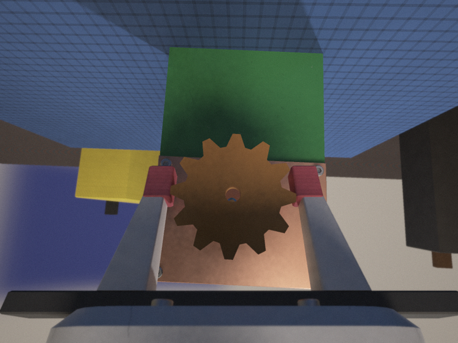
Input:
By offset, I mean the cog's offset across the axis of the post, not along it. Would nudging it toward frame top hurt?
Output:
Yes

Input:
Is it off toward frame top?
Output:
Yes
